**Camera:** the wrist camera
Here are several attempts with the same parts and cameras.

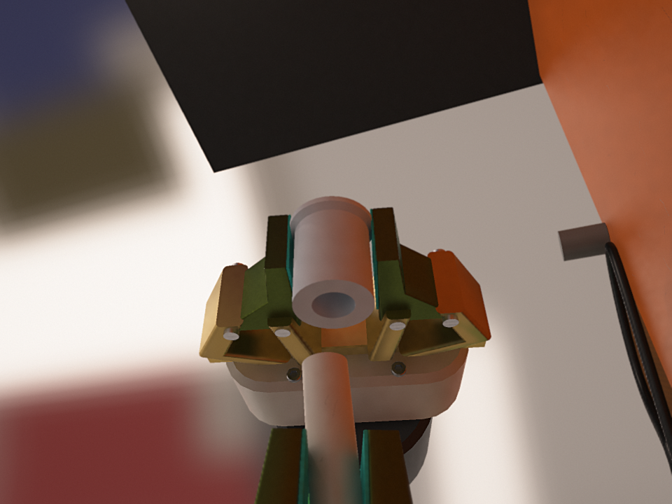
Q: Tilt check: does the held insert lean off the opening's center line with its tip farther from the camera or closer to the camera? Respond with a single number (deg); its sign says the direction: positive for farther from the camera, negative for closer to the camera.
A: -2
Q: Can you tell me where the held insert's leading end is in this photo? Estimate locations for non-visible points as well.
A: (324, 363)
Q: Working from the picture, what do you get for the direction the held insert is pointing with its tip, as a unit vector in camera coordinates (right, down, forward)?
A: [-0.09, -0.76, 0.64]

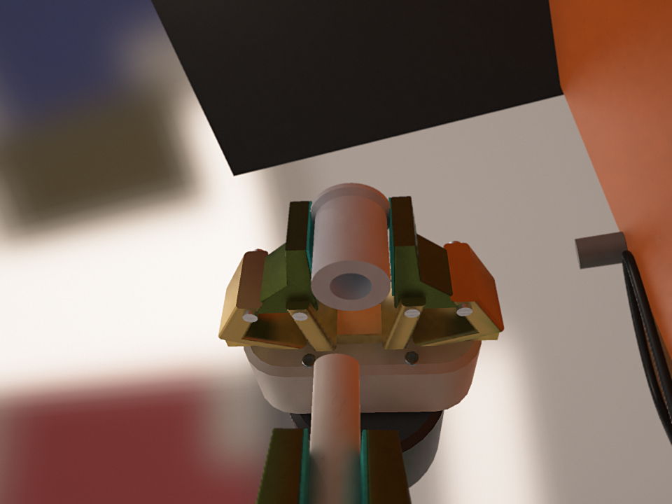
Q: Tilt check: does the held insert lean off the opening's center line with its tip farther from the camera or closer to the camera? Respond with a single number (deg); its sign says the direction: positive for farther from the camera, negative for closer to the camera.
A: 0
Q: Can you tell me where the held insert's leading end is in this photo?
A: (336, 365)
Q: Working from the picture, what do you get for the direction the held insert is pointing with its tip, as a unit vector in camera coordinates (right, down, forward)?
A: [0.02, -0.73, 0.68]

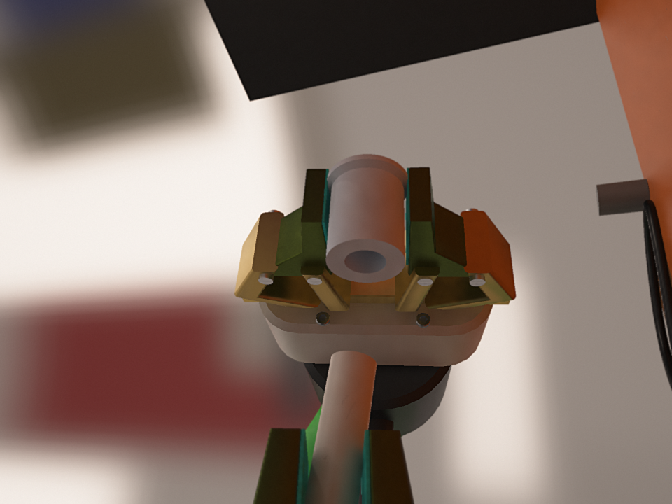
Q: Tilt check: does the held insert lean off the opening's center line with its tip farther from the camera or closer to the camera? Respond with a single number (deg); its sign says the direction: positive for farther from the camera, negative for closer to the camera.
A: 2
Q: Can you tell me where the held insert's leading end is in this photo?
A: (353, 361)
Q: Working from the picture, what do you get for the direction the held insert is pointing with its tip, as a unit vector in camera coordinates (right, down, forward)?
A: [0.17, -0.79, 0.59]

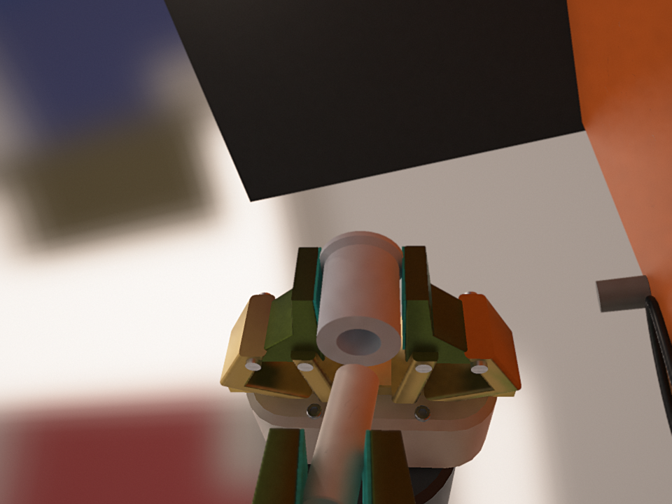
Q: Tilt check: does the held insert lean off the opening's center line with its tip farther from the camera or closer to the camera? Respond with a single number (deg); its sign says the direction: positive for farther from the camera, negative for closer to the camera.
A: 9
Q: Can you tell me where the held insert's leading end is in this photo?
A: (357, 379)
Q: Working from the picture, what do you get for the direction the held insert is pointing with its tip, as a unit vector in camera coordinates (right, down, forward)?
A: [0.21, -0.57, 0.79]

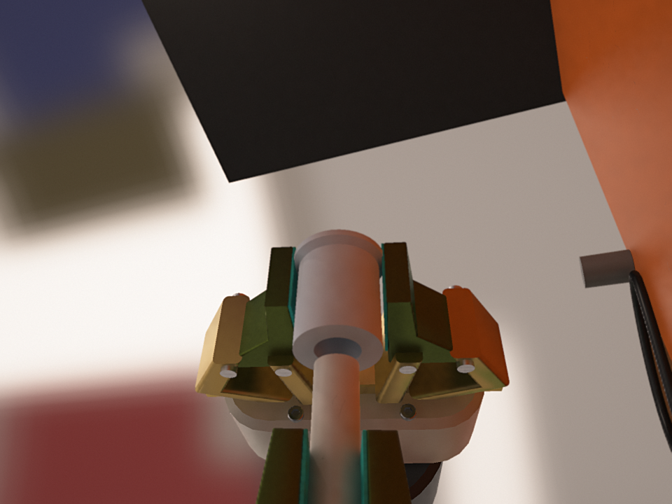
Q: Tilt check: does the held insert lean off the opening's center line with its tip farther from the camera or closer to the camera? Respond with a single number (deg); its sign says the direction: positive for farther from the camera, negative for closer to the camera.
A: 0
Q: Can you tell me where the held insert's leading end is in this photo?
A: (336, 365)
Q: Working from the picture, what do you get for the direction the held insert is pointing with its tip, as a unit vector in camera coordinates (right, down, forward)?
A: [0.02, -0.73, 0.68]

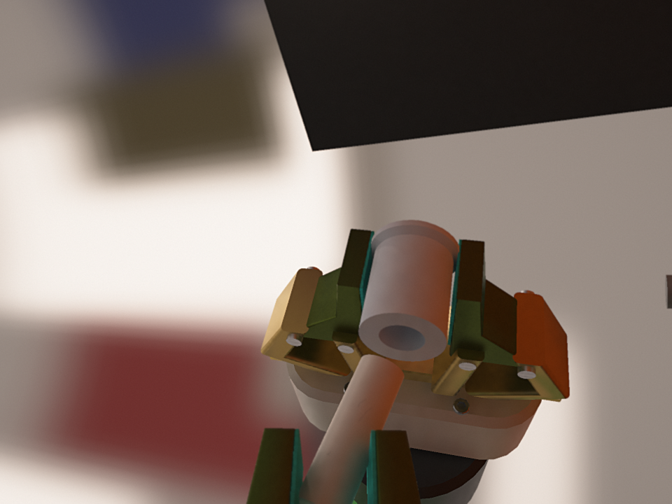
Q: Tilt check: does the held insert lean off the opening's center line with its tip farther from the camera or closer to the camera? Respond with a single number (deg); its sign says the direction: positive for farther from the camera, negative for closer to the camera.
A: -3
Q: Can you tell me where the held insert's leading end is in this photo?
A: (382, 368)
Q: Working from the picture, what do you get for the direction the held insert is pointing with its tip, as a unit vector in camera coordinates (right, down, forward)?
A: [0.42, -0.73, 0.54]

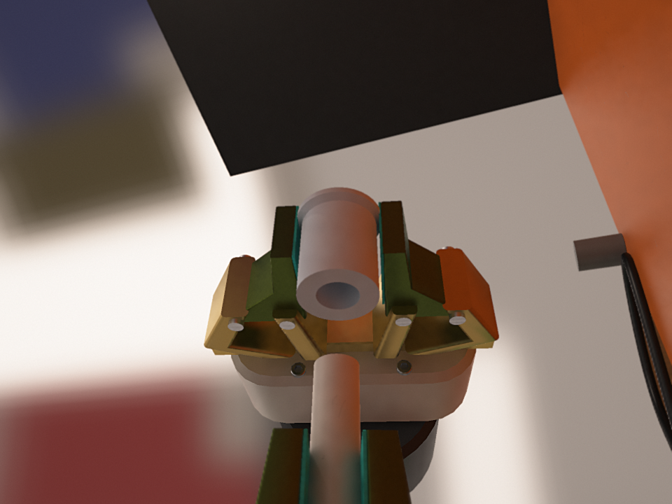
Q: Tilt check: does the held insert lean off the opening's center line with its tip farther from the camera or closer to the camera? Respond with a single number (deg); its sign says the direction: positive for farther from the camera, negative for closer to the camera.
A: 0
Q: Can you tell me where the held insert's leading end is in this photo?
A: (336, 365)
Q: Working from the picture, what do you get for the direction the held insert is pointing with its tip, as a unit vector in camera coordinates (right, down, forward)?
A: [0.02, -0.73, 0.68]

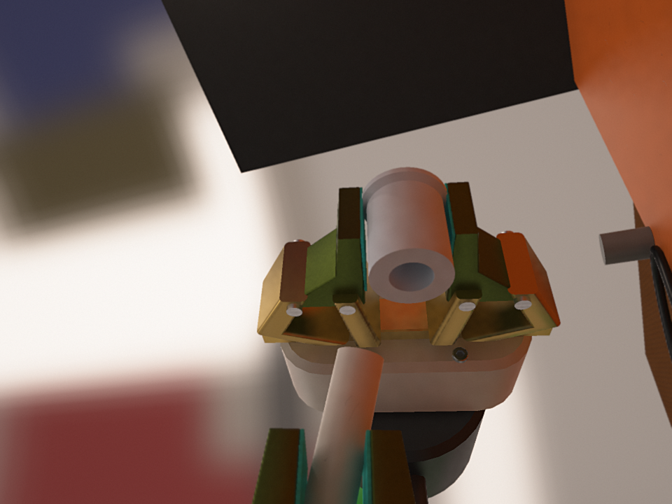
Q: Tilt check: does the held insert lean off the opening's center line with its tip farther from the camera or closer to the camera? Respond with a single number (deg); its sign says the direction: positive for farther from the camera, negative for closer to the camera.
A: -15
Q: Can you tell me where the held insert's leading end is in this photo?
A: (360, 355)
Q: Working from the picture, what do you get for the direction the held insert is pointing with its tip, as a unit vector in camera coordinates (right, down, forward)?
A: [0.22, -0.87, 0.43]
